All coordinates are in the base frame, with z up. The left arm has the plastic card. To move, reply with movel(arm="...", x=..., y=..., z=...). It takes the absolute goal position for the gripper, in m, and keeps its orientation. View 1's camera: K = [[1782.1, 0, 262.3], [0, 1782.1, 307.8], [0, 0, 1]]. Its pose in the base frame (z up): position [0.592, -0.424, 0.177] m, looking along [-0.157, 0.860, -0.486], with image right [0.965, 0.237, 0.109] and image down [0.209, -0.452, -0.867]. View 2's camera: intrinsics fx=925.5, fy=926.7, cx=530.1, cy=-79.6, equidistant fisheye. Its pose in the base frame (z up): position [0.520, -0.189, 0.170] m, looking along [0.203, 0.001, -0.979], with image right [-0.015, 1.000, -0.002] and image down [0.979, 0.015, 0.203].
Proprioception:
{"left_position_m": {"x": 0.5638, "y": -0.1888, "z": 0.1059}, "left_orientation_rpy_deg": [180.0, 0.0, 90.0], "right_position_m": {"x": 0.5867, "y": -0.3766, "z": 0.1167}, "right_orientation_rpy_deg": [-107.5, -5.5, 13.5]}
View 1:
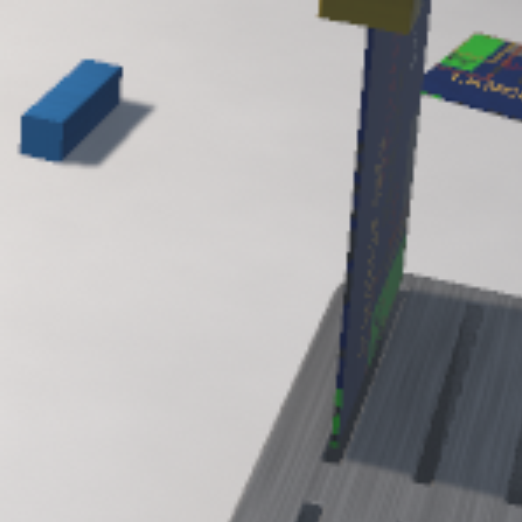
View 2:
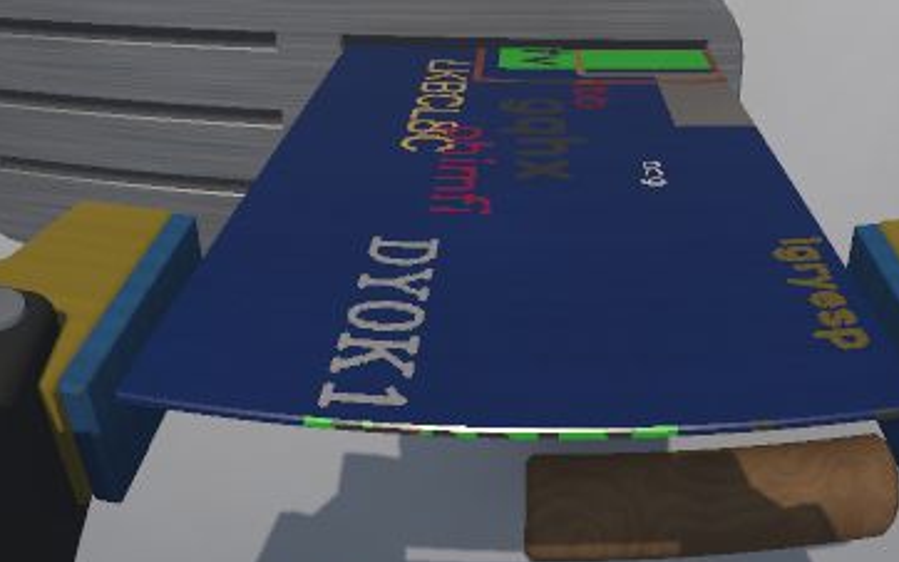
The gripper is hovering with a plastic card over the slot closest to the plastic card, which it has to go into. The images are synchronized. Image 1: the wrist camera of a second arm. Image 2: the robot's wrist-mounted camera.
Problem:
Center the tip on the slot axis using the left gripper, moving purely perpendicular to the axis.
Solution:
movel(arm="left", x=0.5639, y=-0.1893, z=0.1059)
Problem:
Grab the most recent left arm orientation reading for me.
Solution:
[180.0, 0.0, 90.0]
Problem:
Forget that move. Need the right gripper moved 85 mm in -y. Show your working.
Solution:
Now at {"x": 0.5867, "y": -0.3766, "z": 0.1167}
Move by {"x": 0.0000, "y": -0.0850, "z": 0.0000}
x: 0.5867 + 0.0000 = 0.5867
y: -0.3766 - 0.0850 = -0.4616
z: 0.1167 + 0.0000 = 0.1167
Answer: movel(arm="right", x=0.5867, y=-0.4616, z=0.1167)
